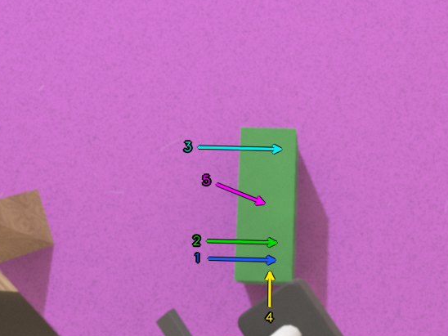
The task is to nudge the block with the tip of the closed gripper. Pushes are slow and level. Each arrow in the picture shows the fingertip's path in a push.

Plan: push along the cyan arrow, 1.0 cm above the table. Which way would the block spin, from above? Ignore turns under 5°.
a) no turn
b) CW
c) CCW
b
